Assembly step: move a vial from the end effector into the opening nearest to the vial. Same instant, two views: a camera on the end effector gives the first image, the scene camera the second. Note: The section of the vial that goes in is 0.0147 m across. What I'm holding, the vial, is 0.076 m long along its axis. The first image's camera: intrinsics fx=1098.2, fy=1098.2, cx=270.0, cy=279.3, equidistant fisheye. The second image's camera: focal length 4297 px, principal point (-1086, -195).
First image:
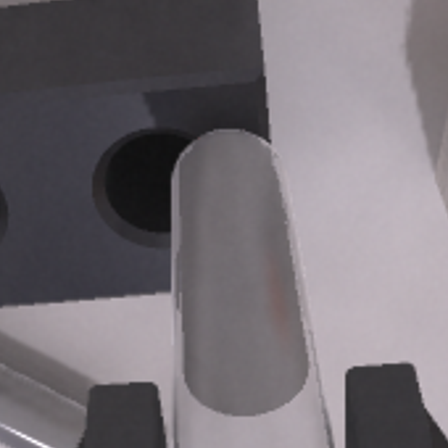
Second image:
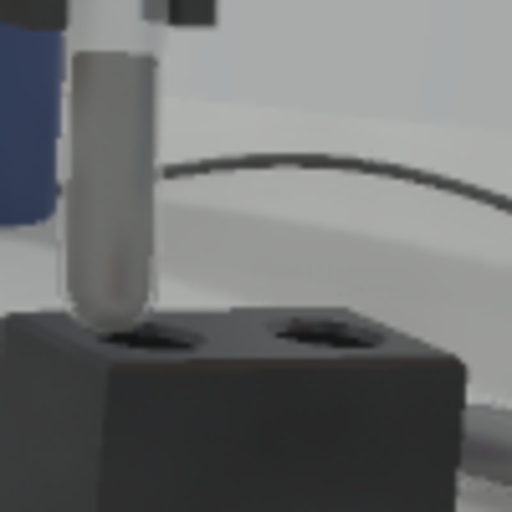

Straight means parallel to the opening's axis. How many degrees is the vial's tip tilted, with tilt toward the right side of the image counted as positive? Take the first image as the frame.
-2°
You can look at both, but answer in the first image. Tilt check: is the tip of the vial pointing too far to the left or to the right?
left
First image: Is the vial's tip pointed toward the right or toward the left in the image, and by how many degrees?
Toward the left, 2°
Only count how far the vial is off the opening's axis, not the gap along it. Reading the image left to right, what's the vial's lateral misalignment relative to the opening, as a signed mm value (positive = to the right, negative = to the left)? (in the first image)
+9 mm
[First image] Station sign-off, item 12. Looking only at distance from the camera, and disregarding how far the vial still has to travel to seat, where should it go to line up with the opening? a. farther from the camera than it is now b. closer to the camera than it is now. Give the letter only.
a
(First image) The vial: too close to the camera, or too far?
Too close
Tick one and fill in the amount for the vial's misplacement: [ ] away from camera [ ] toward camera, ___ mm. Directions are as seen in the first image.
Toward camera, 6 mm
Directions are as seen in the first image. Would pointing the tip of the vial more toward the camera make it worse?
Yes
